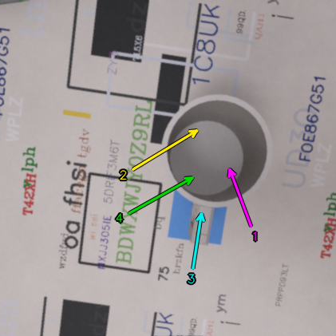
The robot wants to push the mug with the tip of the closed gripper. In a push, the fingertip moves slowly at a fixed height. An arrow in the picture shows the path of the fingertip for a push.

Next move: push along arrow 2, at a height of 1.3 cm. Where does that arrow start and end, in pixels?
From (132, 169) to (196, 130)

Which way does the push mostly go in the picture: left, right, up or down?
right

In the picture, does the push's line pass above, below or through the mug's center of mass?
Above it

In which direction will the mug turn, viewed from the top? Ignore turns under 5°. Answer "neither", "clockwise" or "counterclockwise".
clockwise
